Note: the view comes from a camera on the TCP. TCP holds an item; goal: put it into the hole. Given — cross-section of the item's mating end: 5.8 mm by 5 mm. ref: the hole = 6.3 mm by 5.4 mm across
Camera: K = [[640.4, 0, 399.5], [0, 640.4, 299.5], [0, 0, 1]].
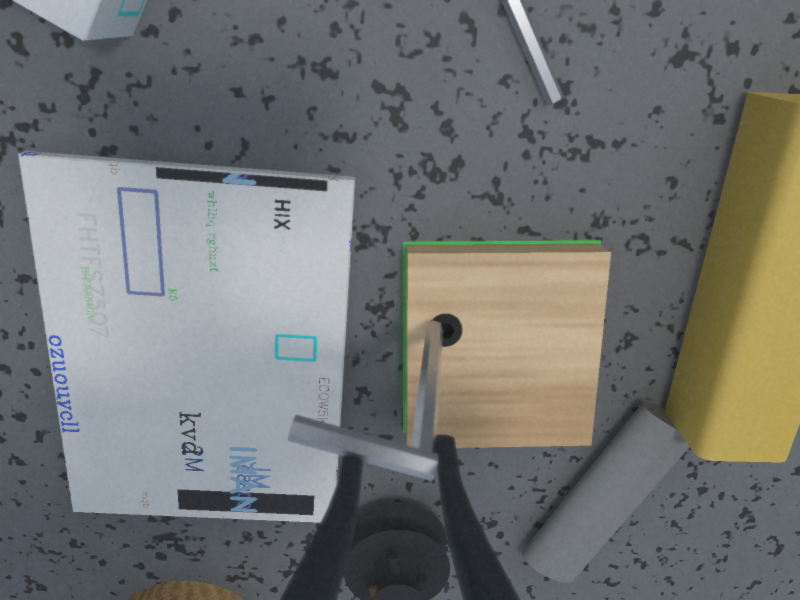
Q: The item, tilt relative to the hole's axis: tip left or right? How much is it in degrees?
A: Right, 7°
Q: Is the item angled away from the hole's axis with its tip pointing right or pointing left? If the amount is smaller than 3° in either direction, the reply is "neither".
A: Right
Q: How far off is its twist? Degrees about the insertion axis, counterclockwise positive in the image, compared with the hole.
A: -15
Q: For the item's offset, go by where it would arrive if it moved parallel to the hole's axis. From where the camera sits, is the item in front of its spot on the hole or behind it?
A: in front
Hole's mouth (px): [445, 331]
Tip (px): [434, 327]
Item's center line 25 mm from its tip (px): [431, 357]
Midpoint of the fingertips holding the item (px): [399, 441]
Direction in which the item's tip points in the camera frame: [0.08, -0.31, 0.95]
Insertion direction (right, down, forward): [-0.03, -0.30, 0.95]
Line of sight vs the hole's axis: 21°
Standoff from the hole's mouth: 2 mm
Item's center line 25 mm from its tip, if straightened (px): [441, 356]
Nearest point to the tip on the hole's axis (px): [446, 333]
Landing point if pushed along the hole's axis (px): [434, 326]
